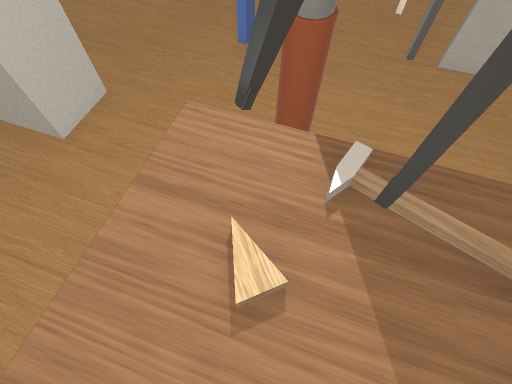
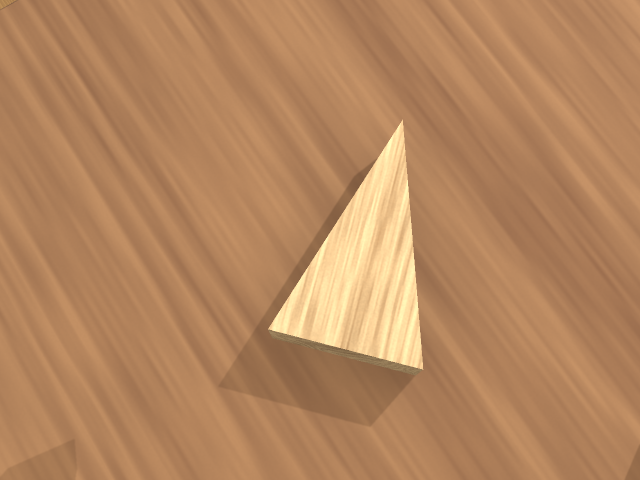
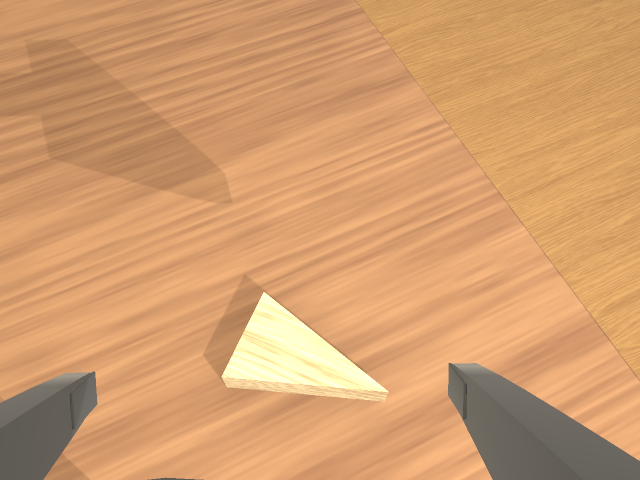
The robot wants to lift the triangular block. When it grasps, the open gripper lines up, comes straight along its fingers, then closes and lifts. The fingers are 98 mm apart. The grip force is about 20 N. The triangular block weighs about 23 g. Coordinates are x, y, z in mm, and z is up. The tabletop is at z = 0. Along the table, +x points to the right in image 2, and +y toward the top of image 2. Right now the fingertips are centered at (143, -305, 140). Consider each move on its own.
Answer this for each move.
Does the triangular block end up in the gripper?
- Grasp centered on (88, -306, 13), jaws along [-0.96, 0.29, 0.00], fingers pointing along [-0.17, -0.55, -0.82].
Yes
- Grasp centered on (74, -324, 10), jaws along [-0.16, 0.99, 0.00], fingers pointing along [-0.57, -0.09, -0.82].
No
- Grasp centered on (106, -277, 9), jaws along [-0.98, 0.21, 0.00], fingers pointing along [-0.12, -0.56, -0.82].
Yes
